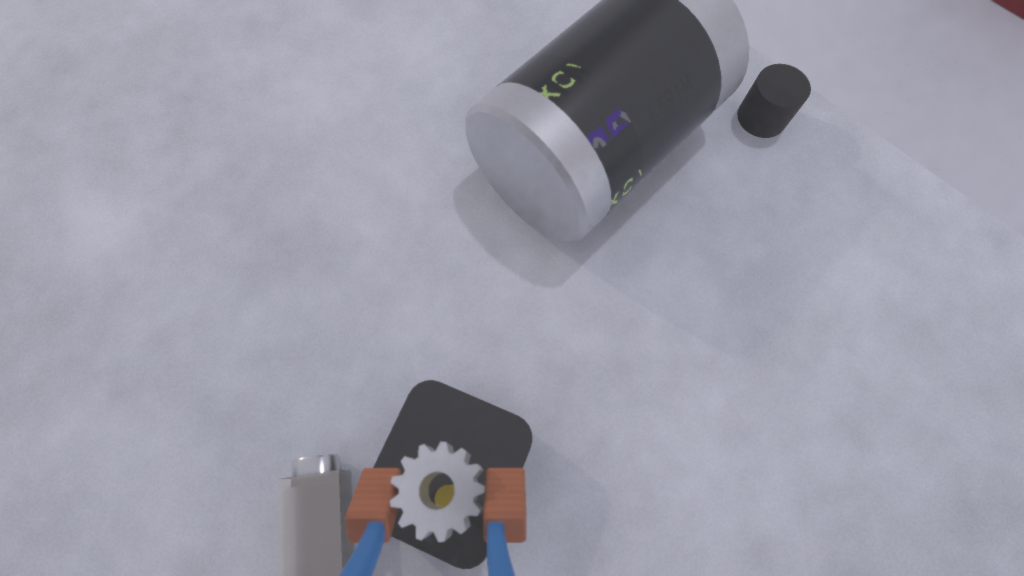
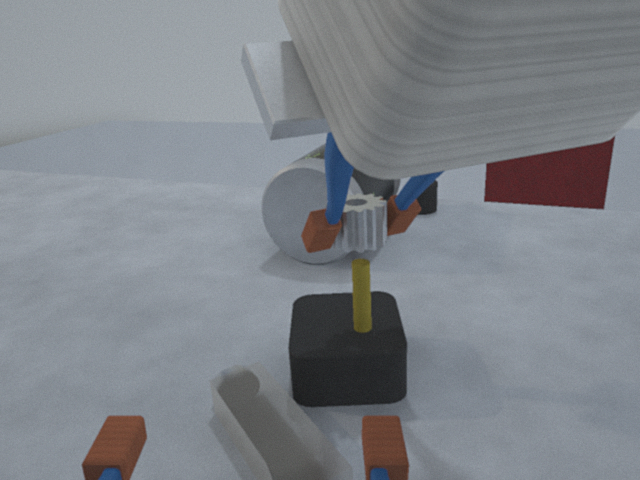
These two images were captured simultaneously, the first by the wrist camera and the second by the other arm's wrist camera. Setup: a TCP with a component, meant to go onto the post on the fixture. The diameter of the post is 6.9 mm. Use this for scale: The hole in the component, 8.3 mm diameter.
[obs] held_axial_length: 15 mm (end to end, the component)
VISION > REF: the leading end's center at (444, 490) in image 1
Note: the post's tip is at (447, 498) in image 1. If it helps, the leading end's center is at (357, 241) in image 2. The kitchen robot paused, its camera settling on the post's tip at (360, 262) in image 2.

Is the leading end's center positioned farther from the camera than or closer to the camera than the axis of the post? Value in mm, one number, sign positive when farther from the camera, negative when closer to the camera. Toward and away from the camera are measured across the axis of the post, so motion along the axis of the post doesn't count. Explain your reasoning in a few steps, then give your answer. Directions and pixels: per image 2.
Leading end at (357, 241), post at (360, 262)
Gap along the axis ≈ 7.7 mm
Pushed straight on, it lands at (357, 260)
Its miss has a component of 2.3 px farther from the camera
Scale that way ≈ 1.11 px/mm
Offset = 2.3 / 1.11 = 2.1 mm
=> +2.1
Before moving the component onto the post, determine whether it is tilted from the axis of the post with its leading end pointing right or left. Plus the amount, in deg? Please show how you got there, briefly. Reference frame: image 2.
Leading end at (357, 241)
10 mm back along its center line: (356, 215)
If it were straight, that would be at (356, 215)
The difference has a component of 0.1 px left
At about 2.75 px/mm, that's 0.1 / 2.75 = 0.0 mm
Its back end leans asin(0.0 / 10) = 0° that way
=> 0 degrees
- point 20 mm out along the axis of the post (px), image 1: (438, 501)
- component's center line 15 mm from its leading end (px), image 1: (436, 490)
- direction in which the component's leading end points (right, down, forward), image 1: [0.00, 0.34, 0.94]
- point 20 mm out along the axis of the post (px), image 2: (359, 211)
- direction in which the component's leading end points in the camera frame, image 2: [0.06, 0.93, 0.37]
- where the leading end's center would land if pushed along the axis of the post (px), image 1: (447, 489)
